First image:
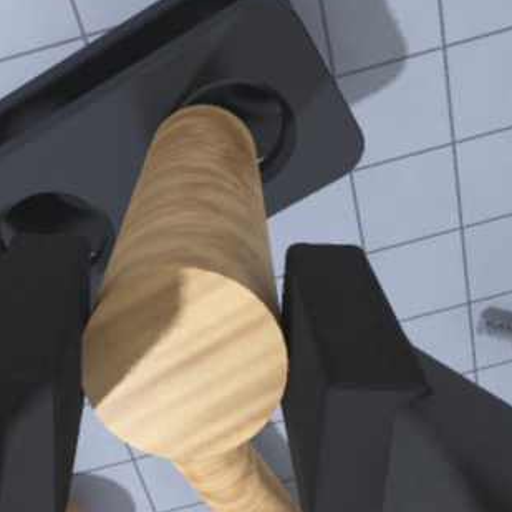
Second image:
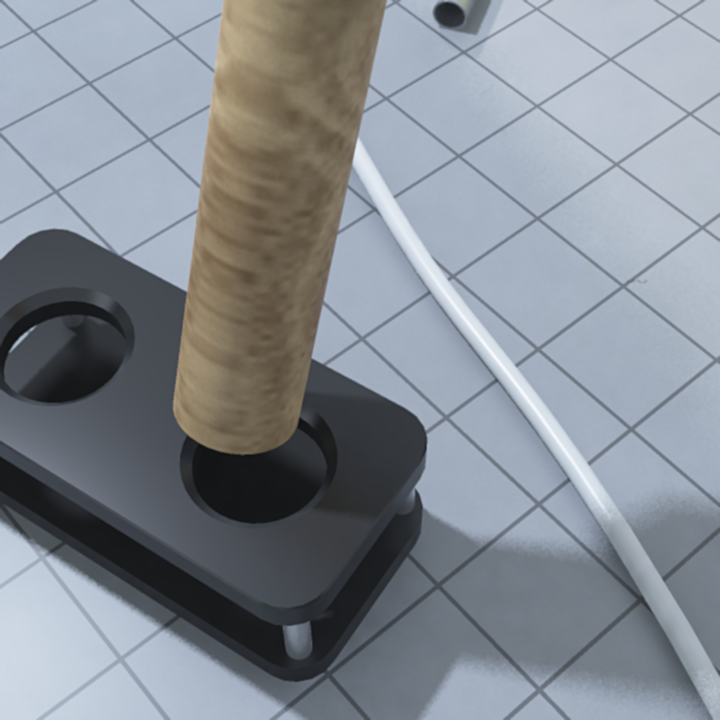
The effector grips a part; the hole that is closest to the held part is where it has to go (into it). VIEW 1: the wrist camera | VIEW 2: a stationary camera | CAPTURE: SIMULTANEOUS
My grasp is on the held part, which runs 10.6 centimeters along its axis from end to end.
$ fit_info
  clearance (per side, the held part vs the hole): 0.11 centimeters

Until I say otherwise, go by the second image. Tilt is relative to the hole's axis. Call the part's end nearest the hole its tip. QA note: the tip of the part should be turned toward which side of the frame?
Right

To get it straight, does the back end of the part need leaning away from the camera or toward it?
Toward the camera

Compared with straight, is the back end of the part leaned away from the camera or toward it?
Away from the camera

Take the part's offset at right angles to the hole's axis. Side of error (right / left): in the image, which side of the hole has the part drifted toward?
Left

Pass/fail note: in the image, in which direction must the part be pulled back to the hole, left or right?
Right

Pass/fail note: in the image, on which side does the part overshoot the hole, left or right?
Left

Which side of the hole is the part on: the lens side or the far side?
the far side

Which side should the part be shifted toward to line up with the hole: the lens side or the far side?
the lens side

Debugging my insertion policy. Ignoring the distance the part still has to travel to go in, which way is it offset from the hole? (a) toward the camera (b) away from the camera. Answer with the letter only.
b
